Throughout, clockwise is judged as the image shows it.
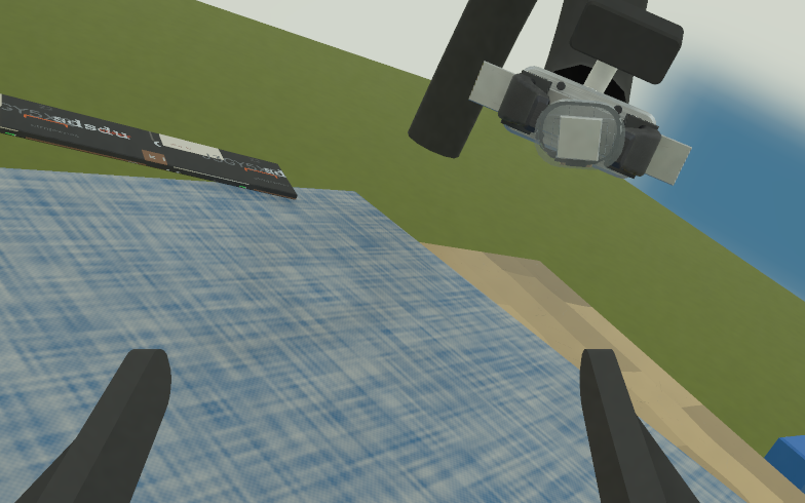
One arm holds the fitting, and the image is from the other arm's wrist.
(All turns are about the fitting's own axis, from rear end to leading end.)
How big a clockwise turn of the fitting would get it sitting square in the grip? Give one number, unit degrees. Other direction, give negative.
+18
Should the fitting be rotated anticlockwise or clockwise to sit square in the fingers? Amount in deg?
18° clockwise
